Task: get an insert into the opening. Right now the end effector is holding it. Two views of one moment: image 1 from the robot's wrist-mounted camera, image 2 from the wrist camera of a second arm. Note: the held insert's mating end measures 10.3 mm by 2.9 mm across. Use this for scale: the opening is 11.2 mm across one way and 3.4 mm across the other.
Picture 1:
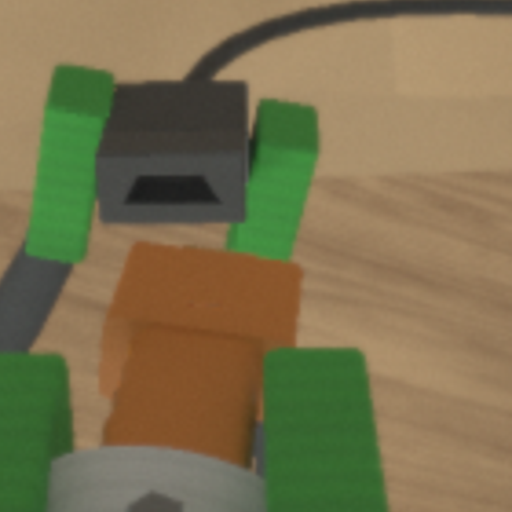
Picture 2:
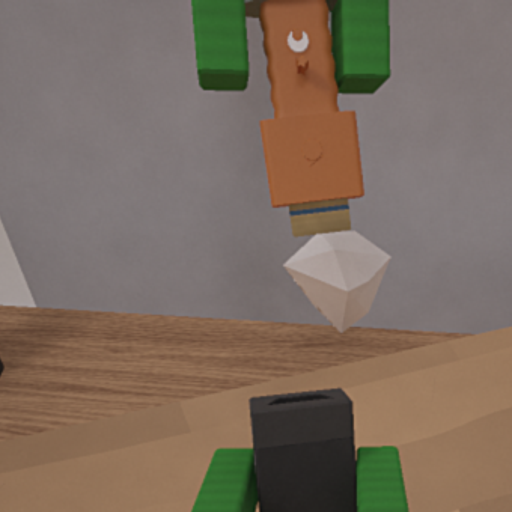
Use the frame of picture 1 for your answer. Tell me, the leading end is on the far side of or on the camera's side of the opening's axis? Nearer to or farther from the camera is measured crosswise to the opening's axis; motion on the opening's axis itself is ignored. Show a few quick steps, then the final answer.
Picture 1: leading end at (219,261), opening at (171,189)
Picture 2: leading end at (322,233), opening at (299,398)
Let g be the gap along the axis, d the offset away from picture 1's camera, and s the offset to the right in picture 1
s ≈ 5.9 mm
In picture 1 it looks 6.1 mm out along the axis: 0.43 g + 0.9 d - 0.04 s = 6.1
In picture 2 it looks 28.8 mm out along the axis: 0.96 g - 0.27 d - 0.01 s = 28.8
Solving: g = 28.2 mm, d = -6.5 mm
So: Camera's side

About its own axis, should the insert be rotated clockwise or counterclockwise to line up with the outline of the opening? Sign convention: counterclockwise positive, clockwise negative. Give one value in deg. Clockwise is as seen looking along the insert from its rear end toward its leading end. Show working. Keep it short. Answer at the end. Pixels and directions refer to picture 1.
Across its leading end, its midline runs from (170,255) to (268,268)
Matched to the opening, that would run from (170,260) to (268,263)
So it's rolled about 7° clockwise
So: 7

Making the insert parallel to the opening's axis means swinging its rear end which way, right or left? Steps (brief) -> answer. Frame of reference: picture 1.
Leading end at (219,261)
30 mm back along its center line: (177,451)
If it were straight, that would be at (206,451)
The difference has a component of 28.8 px left
At about 13.34 px/mm, that's 28.8 / 13.34 = 2.2 mm
Its rear end leans asin(2.2 / 30) = 4° that way, so its leading end points right
So: Right

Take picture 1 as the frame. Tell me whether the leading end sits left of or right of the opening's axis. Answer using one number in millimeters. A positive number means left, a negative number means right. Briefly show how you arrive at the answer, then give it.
Leading end at (219,261), opening at (171,189)
Gap along the axis ≈ 28.2 mm
Pushed straight in, it lands at (227,145)
Its miss has a component of 50.9 px right
Scale that way ≈ 8.66 px/mm
Offset = 50.9 / 8.66 = 5.9 mm
So: -5.9

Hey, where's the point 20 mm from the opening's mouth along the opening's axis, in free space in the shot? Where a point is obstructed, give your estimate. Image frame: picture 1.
(158,272)

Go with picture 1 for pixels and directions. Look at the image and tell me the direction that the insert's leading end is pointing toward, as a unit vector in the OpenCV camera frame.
[0.10, -0.39, 0.91]

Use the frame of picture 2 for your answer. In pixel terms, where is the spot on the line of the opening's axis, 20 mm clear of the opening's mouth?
(291,284)

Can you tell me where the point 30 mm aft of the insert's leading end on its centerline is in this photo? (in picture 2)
(298,48)

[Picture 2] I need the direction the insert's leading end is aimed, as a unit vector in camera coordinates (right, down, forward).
[0.12, 0.97, 0.23]

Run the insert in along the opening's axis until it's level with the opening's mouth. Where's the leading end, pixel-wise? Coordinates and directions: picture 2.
(330,387)
